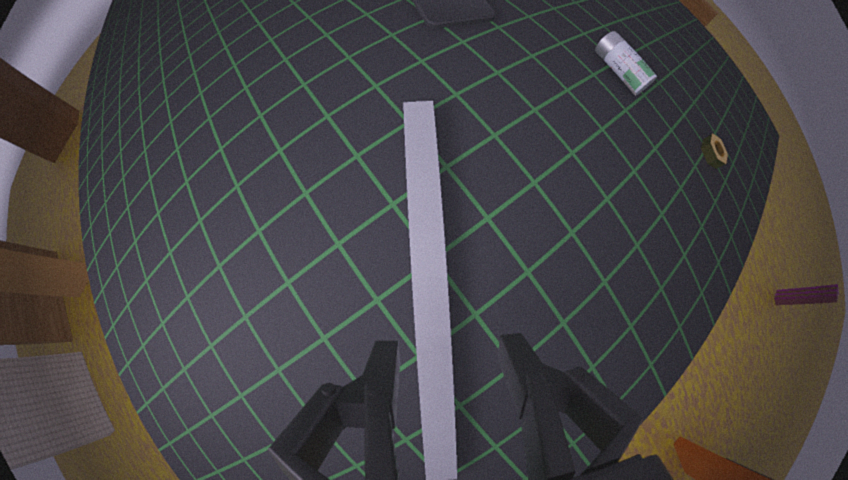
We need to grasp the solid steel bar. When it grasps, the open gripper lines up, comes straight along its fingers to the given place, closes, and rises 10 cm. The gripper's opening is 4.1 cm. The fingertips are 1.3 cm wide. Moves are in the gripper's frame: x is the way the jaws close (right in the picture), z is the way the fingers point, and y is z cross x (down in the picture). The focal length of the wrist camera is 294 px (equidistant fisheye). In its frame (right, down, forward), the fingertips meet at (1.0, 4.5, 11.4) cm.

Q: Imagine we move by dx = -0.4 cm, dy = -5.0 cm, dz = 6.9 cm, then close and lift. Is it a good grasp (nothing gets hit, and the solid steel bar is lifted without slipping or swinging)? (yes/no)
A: no
